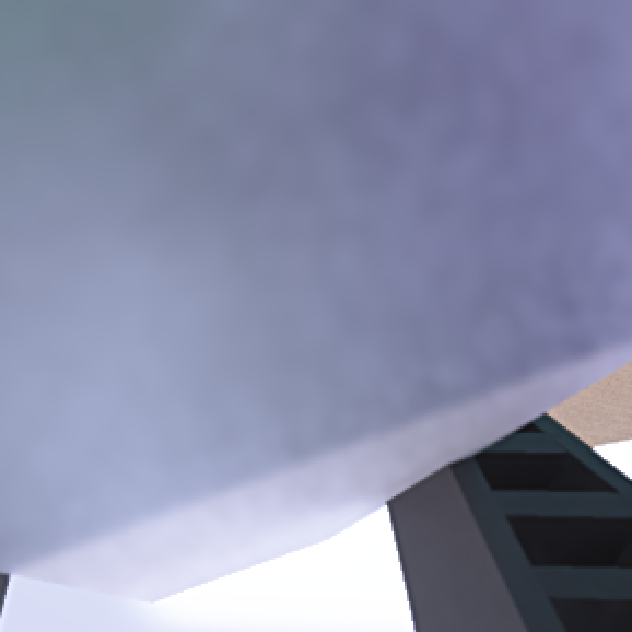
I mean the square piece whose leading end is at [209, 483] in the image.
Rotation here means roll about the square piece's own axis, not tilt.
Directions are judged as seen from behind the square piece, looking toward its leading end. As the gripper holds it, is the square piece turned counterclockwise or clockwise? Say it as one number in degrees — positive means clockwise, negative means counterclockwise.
-20.0
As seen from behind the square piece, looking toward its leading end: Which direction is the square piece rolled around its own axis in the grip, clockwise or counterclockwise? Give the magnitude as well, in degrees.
counterclockwise, 20.0 degrees
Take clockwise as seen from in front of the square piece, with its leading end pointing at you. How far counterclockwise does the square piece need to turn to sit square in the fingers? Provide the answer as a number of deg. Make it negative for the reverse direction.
20.0
